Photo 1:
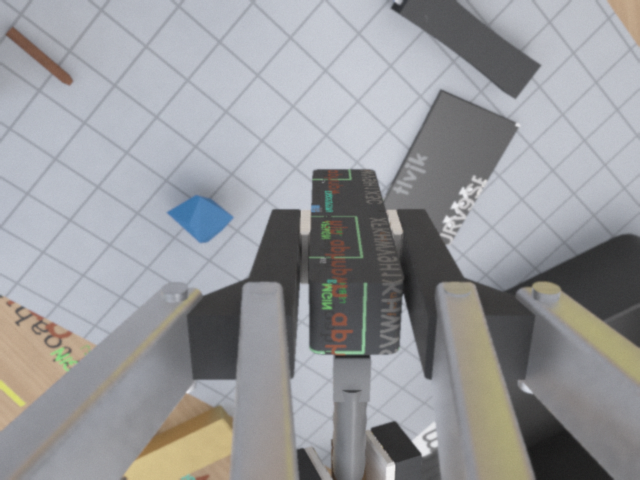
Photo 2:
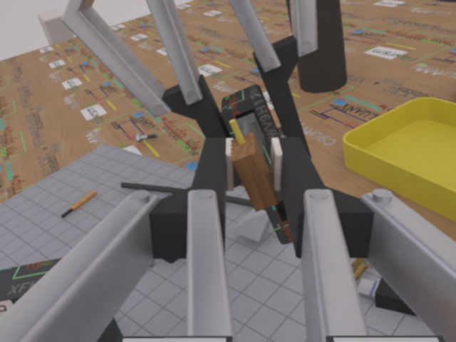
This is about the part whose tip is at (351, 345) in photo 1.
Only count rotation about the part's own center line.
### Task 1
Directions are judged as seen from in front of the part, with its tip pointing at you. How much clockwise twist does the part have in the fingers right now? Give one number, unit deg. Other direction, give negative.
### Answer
23
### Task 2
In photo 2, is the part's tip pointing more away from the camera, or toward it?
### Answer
away
